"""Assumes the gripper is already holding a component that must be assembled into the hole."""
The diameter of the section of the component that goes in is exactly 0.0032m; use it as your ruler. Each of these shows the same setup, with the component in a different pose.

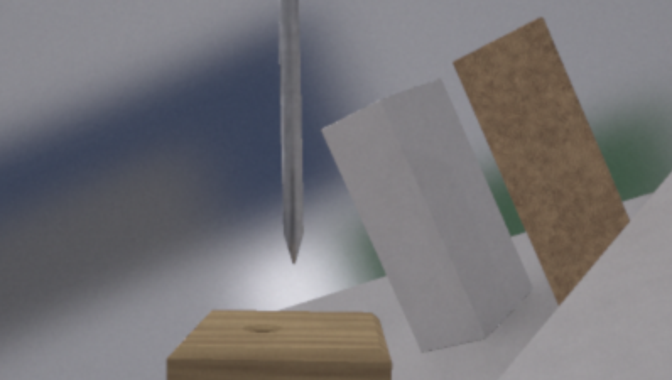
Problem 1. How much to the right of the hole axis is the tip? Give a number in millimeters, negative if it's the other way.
4.9

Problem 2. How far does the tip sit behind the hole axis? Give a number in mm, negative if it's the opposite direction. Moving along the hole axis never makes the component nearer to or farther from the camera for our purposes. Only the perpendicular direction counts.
3.8
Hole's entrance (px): (262, 328)
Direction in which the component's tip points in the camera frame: [0.02, 1.00, 0.06]

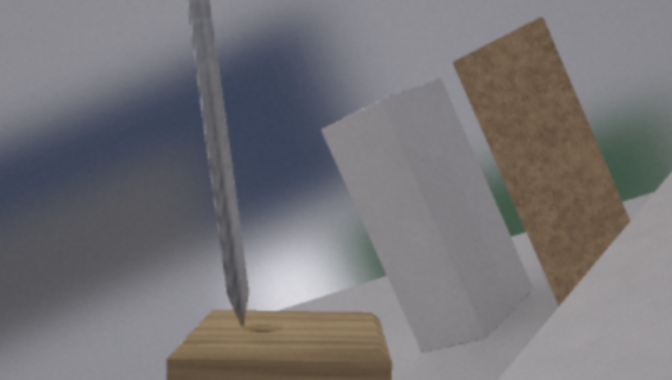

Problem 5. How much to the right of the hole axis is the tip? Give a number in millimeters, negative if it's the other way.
-3.0

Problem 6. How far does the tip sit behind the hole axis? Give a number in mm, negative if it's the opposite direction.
-8.5
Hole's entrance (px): (262, 328)
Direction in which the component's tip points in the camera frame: [0.13, 0.99, 0.09]

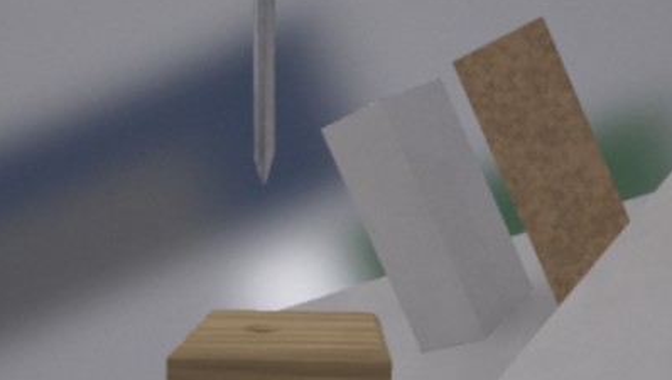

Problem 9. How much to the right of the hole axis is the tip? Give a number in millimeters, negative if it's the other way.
0.0

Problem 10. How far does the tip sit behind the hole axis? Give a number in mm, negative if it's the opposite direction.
0.0
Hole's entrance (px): (262, 328)
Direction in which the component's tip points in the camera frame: [-0.01, 1.00, 0.08]

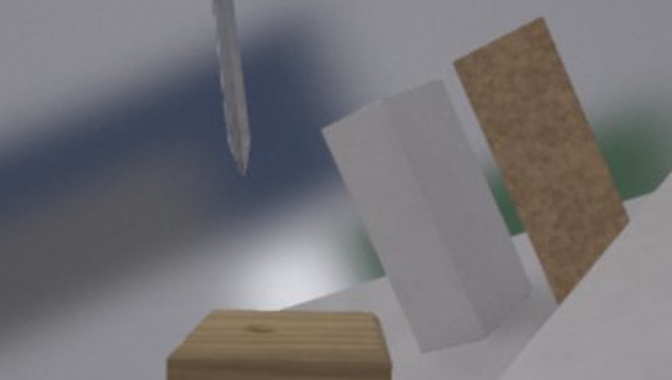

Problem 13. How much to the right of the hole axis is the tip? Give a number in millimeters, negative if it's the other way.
-3.0

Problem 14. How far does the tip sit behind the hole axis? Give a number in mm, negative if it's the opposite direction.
-2.4
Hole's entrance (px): (262, 328)
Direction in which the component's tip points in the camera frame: [0.11, 0.99, 0.05]

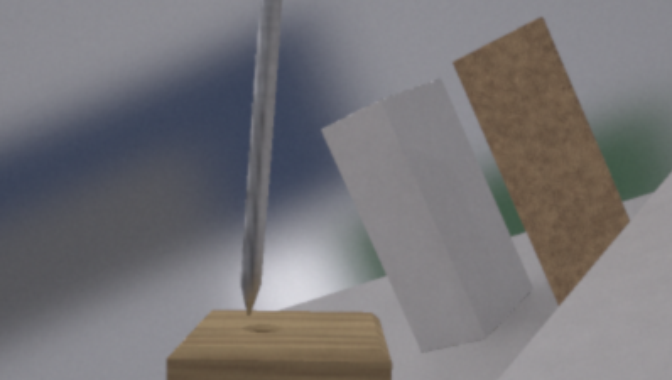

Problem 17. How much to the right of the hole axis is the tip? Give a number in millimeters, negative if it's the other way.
-2.2

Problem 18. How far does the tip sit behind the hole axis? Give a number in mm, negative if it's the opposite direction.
-2.1
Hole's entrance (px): (262, 328)
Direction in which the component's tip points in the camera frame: [-0.08, 0.99, 0.13]
